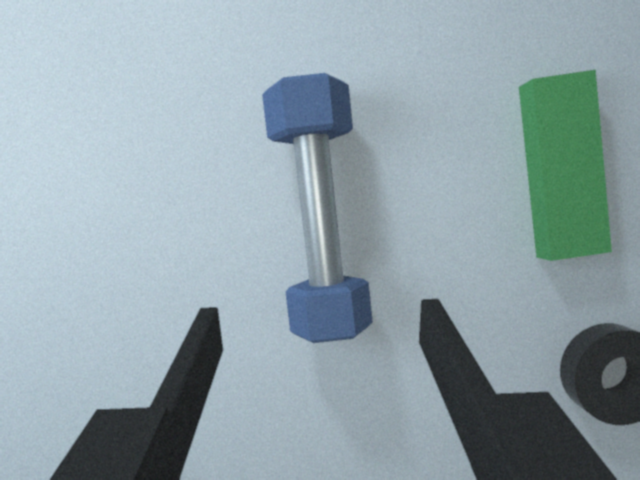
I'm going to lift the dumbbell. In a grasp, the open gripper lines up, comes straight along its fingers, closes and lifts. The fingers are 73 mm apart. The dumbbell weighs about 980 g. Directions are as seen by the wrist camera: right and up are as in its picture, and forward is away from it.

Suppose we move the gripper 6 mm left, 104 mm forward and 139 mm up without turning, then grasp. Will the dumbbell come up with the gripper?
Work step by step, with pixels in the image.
Open fingertips: [250, 66] and [369, 62]
Their height above the table: 48 mm
Way in: clear.
The fingers overlap it by 5 mm from their tips.
They meet a corner or a slope.
That's too steep for friction to hold.
Answer: No

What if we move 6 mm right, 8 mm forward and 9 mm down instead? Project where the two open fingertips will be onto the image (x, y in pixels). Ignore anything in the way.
[241, 346] and [429, 339]

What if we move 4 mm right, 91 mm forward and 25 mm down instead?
[263, 337] and [388, 333]
